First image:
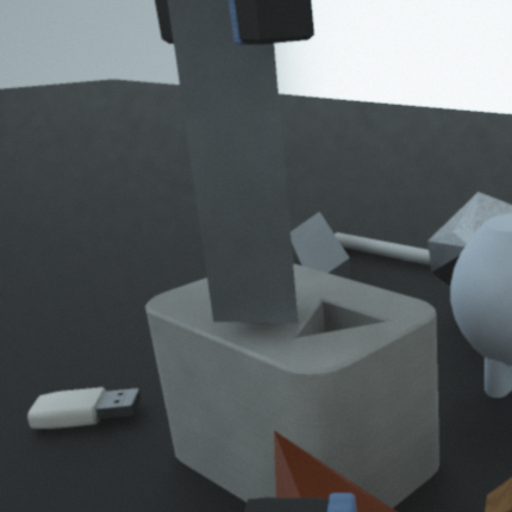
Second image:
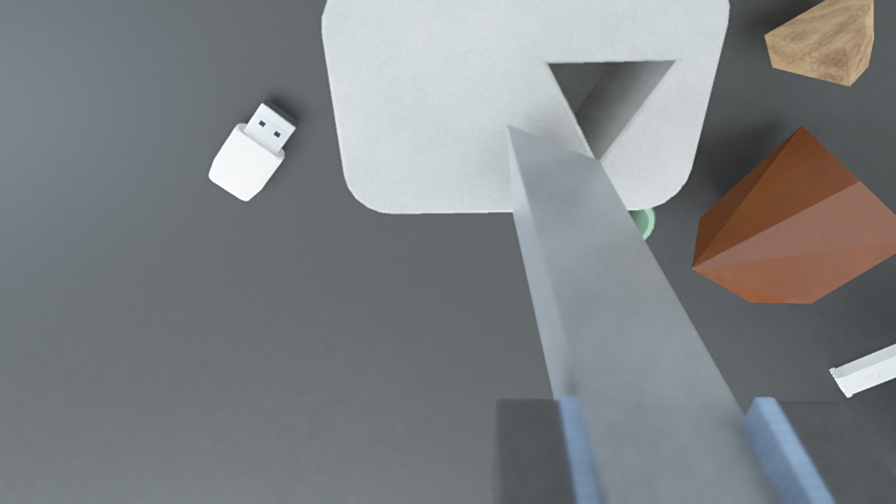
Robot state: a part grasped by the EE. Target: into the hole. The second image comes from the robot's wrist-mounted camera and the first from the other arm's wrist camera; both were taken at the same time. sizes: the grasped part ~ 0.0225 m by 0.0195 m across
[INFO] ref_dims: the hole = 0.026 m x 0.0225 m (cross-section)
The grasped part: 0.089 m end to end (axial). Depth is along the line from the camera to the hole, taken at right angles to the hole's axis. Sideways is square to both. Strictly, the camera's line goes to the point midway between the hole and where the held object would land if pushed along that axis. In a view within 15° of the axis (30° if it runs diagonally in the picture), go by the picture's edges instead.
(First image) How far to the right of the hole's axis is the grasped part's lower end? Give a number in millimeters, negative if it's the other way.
-19.3
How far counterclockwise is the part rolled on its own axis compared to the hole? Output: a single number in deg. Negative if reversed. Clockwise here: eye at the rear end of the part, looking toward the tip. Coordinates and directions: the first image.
-24
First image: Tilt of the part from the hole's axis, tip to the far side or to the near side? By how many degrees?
2° to the far side
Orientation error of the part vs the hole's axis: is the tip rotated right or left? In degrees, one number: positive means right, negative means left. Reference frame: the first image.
-1
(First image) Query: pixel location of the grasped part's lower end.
[262, 312]
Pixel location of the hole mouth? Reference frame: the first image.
[335, 318]
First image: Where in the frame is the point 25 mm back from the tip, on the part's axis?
[252, 223]
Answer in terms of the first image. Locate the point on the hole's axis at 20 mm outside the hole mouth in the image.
[329, 249]
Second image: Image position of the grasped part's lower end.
[539, 168]
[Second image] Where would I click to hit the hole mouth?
[607, 99]
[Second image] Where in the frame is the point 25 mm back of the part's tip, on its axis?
[560, 229]
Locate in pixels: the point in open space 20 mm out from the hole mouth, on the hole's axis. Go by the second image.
[631, 136]
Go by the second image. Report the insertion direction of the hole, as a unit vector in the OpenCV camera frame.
[0.02, -0.57, 0.82]
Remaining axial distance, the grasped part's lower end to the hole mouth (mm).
3.4 mm
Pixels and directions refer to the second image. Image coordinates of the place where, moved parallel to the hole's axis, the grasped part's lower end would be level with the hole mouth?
[537, 161]
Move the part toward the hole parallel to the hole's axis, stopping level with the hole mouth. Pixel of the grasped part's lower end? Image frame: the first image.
[263, 323]
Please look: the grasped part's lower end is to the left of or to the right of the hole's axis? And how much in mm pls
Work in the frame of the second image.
18.3 mm left
